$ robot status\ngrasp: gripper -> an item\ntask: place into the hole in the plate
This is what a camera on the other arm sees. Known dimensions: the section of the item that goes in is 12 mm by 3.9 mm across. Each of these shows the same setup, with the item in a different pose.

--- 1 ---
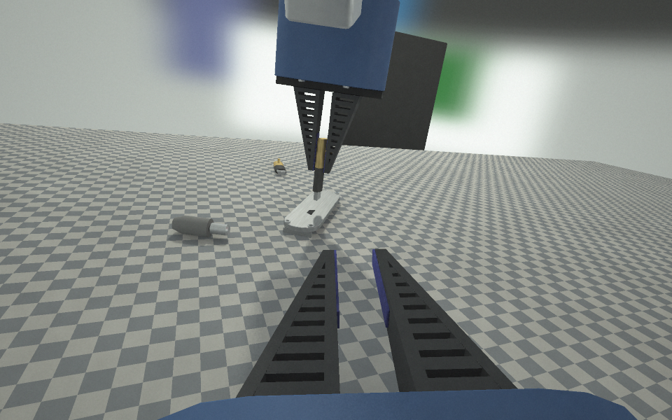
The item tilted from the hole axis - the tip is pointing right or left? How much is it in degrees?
0°
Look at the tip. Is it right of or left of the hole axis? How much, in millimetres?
right, 4.0 mm
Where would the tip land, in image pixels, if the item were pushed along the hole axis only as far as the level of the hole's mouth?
[315, 212]

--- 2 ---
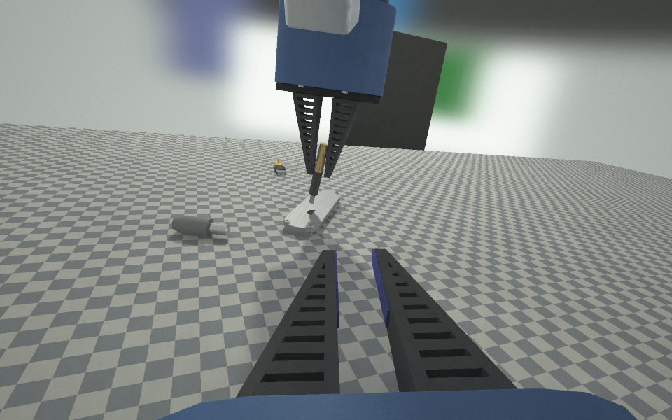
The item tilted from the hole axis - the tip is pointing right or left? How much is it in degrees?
left, 7°
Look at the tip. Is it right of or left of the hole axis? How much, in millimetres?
left, 0.3 mm
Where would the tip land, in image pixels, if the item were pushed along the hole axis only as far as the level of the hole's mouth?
[310, 210]

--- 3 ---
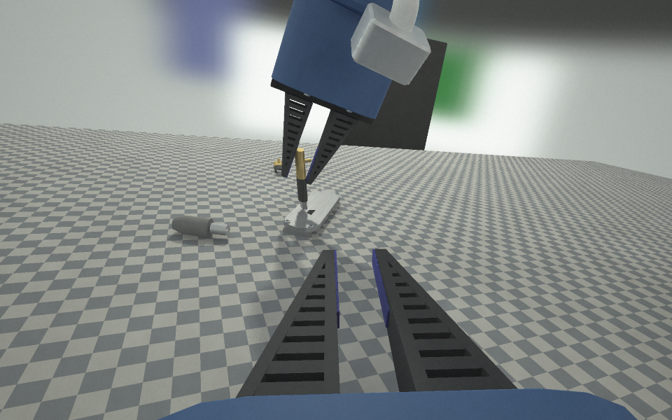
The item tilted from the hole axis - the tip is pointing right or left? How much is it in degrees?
right, 9°
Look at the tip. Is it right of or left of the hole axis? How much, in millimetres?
left, 6.8 mm
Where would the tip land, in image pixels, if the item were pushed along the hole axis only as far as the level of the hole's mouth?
[303, 210]

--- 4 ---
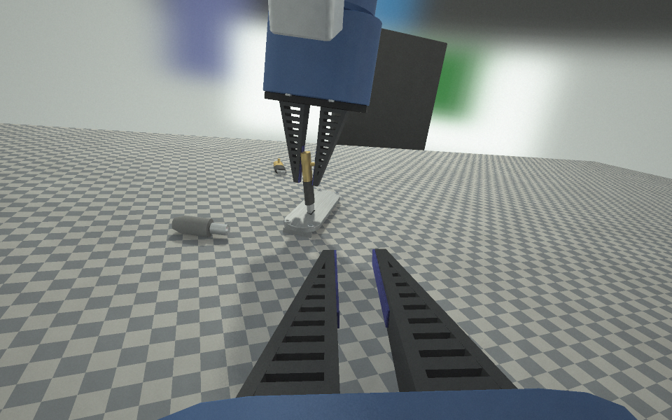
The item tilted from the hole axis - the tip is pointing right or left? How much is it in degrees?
right, 10°
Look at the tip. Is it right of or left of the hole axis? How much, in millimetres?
0.0 mm
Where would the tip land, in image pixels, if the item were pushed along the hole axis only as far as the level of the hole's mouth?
[310, 212]

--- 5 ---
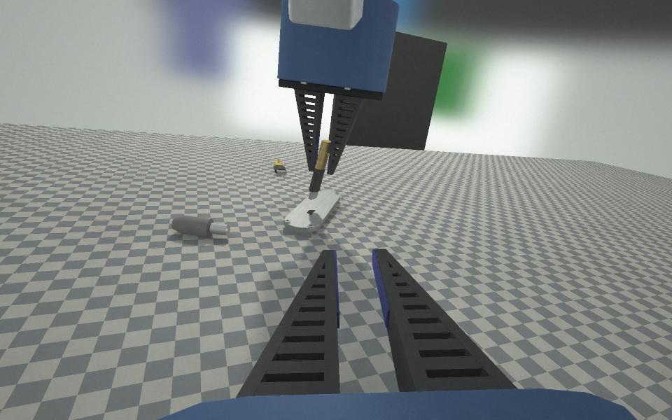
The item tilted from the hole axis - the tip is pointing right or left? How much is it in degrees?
left, 8°
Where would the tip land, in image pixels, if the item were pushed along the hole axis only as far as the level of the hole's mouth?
[310, 210]

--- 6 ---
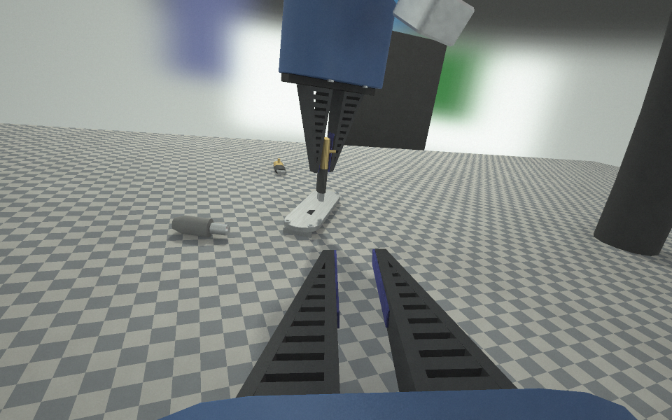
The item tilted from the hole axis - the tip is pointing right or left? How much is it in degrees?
right, 1°
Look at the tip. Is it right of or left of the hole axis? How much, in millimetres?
right, 7.1 mm
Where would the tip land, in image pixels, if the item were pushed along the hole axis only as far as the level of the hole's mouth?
[318, 215]

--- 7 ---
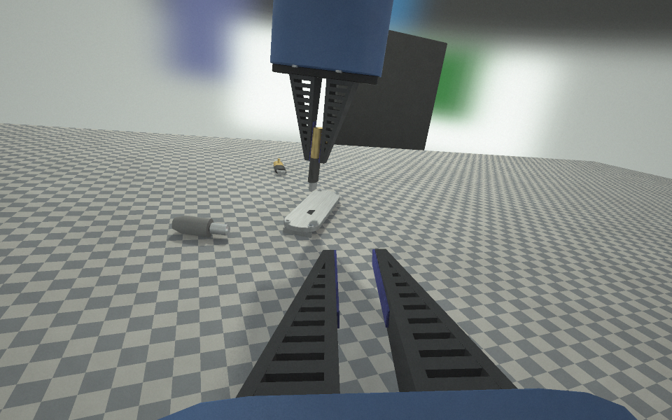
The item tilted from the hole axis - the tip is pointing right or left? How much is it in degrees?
0°
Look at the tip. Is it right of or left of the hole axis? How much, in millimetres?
left, 0.7 mm
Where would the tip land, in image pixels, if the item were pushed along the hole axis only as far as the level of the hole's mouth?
[309, 213]

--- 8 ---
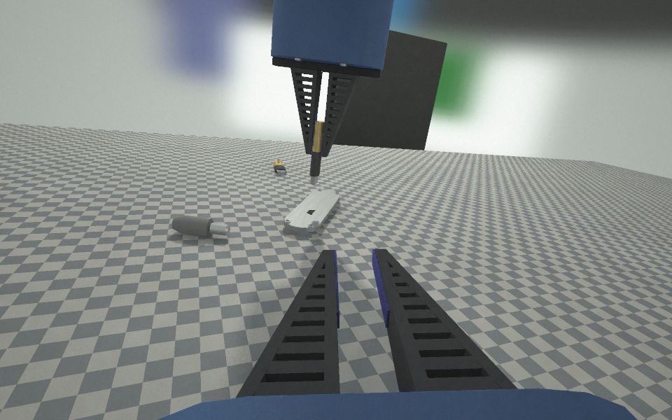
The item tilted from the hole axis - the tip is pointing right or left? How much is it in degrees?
0°
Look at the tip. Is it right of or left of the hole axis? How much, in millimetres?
0.0 mm
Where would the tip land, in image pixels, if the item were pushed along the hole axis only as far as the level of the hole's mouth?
[310, 211]
